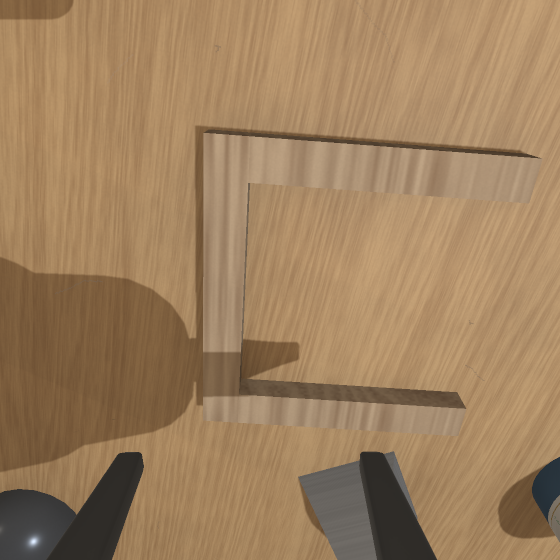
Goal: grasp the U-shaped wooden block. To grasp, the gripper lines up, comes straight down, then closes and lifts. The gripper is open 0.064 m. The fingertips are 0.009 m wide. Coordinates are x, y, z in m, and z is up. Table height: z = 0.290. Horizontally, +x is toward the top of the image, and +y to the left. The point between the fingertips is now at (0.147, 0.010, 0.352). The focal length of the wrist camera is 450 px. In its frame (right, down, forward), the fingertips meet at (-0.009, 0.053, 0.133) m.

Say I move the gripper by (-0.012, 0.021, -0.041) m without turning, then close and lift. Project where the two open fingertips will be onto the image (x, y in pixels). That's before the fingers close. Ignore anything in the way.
(122, 402) and (285, 401)

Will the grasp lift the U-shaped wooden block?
No.
